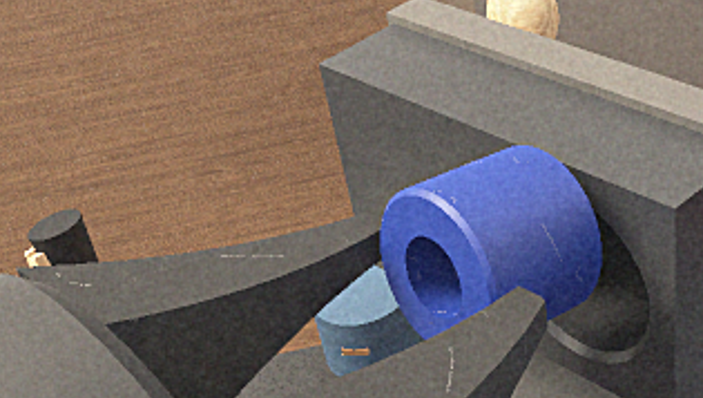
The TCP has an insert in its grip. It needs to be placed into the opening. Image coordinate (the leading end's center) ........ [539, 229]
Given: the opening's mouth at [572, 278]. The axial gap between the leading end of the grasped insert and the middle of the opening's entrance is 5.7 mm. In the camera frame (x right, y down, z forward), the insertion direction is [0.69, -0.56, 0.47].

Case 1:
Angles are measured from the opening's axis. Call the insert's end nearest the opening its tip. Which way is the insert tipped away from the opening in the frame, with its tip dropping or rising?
dropping
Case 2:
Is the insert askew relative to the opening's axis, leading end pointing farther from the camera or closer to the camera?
Farther
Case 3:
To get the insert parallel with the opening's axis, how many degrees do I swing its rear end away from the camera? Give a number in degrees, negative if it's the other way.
4
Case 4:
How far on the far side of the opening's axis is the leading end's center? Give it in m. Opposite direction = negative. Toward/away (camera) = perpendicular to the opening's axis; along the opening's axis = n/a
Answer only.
-0.0087
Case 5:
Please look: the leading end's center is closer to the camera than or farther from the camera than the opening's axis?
Closer
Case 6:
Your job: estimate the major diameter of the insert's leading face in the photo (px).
171
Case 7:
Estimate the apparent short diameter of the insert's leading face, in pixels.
106
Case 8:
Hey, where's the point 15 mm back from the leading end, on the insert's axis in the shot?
[479, 256]
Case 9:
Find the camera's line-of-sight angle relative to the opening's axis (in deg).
55
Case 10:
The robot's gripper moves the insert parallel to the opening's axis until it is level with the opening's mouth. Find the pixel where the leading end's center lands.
[559, 214]
